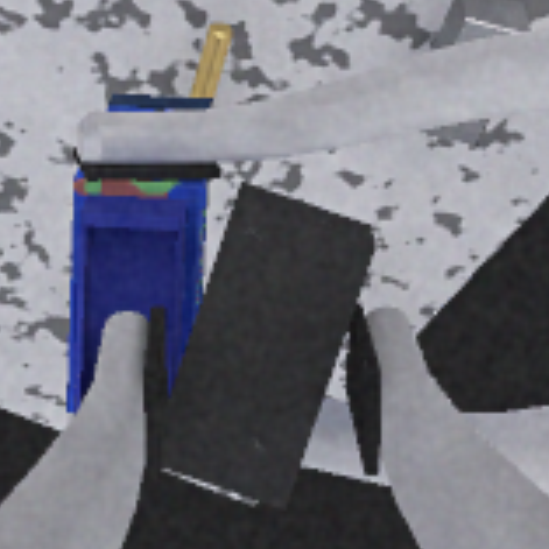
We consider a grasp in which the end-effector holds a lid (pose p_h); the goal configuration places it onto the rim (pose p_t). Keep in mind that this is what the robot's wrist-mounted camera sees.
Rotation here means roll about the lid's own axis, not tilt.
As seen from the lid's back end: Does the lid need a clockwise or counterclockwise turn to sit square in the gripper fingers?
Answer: counterclockwise
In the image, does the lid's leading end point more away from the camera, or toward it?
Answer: away
